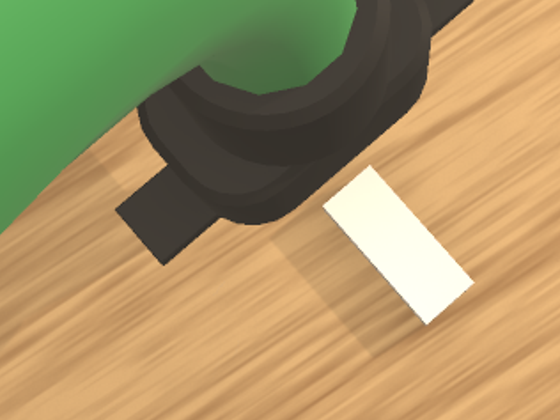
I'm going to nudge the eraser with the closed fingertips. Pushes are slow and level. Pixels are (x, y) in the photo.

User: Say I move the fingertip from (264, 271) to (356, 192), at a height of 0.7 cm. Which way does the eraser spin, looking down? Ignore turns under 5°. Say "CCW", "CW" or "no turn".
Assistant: CW
